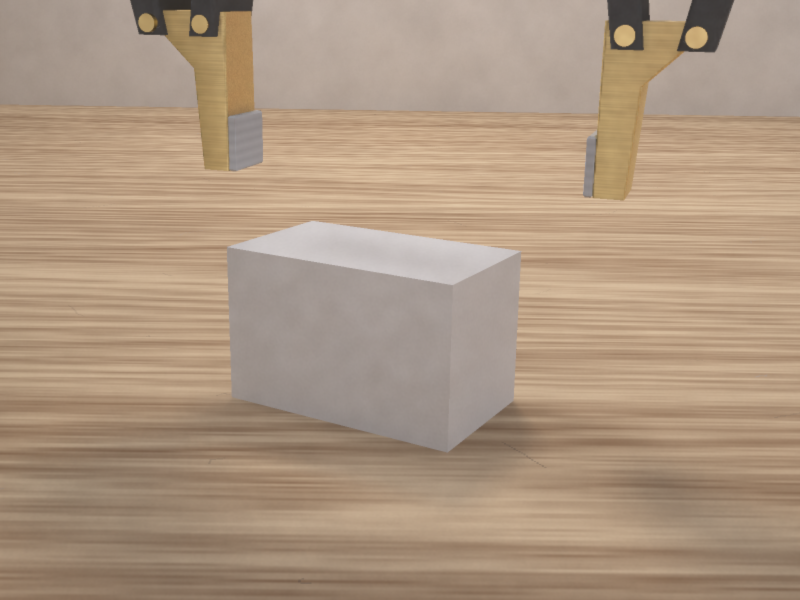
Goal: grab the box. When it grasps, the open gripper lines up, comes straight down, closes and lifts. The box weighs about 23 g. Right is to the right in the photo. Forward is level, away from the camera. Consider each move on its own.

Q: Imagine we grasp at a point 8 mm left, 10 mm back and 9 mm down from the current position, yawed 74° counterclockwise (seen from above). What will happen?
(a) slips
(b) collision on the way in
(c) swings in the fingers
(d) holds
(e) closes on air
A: e

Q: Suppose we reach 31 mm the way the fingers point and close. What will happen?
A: It's held firmly, and lifts cleanly.

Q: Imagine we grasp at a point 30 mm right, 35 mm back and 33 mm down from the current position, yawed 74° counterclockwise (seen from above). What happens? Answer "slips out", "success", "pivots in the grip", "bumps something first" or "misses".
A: misses

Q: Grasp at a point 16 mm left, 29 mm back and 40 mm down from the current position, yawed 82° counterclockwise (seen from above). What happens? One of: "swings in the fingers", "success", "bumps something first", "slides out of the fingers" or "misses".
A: success

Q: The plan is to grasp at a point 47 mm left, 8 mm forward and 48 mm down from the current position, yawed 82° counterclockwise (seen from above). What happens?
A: A finger catches its edge, and pushes it aside.

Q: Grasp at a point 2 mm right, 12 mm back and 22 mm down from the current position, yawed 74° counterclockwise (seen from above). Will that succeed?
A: Yes

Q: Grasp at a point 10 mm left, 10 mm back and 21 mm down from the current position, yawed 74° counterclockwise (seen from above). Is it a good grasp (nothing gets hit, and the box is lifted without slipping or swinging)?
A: Yes

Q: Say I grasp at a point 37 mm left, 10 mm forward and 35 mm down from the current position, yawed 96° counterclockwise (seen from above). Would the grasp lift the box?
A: No

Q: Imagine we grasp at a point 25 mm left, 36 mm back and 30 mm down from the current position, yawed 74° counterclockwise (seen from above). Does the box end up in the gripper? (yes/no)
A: no

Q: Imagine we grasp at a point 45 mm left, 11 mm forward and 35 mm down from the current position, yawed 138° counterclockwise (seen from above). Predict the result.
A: A finger hits the box on the way in.
